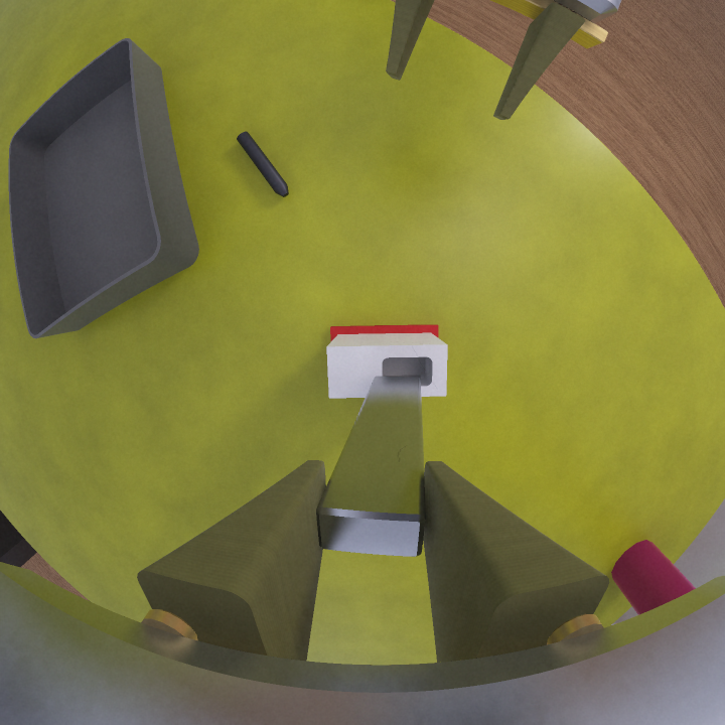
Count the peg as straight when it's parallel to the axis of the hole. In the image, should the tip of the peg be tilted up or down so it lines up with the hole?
down
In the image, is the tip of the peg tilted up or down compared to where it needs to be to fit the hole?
up
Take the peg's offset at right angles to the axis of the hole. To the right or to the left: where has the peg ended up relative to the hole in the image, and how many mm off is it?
To the left, 5.4 mm
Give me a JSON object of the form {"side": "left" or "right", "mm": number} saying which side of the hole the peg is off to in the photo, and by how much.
{"side": "left", "mm": 5.4}
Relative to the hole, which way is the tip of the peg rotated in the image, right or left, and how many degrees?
Right, 6 degrees
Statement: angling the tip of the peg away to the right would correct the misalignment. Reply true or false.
false
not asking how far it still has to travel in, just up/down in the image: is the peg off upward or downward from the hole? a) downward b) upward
a
